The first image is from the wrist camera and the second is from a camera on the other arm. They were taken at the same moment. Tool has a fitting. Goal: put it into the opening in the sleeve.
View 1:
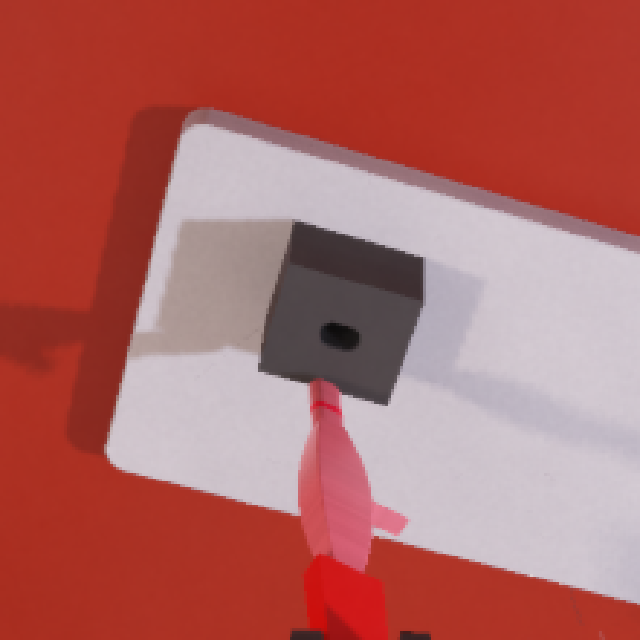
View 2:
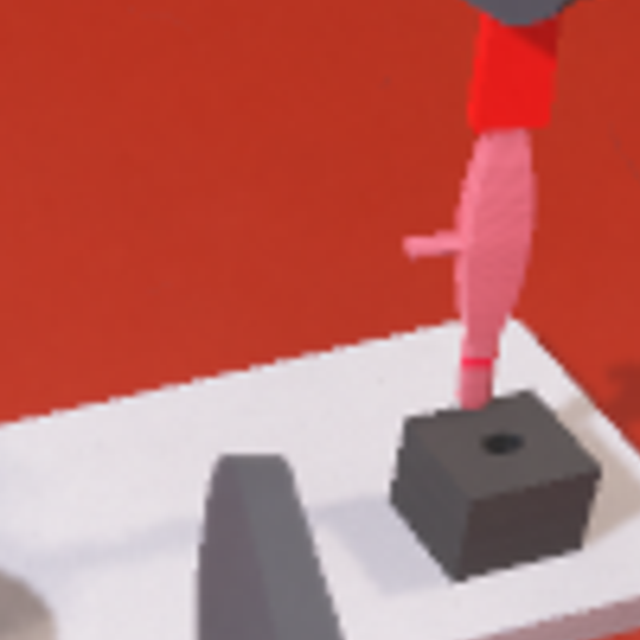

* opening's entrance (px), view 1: [339, 336]
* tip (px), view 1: [323, 385]
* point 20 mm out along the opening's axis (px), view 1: [333, 435]
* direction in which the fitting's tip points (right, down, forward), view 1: [-0.08, -0.63, 0.77]
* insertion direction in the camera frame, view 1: [0.01, -0.61, 0.79]
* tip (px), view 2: [472, 404]
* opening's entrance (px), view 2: [502, 443]
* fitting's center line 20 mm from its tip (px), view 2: [492, 245]
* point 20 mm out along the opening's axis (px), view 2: [540, 278]
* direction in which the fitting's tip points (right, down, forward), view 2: [0.07, 0.73, 0.68]
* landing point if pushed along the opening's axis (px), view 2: [472, 406]
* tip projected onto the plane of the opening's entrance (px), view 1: [323, 384]
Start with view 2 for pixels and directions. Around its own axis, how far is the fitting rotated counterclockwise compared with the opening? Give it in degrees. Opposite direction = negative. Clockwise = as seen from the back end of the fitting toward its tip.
-16
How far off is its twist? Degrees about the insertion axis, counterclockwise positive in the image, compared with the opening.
-16
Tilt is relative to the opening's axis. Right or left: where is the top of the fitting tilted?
left
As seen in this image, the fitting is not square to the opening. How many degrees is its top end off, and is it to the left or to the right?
4 degrees, to the left
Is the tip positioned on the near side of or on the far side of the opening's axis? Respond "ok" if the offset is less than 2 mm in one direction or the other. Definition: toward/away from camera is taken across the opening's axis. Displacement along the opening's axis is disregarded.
far side
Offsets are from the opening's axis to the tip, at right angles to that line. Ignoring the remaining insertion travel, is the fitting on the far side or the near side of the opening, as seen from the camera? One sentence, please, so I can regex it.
It is on the far side.
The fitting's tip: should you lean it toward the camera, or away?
toward
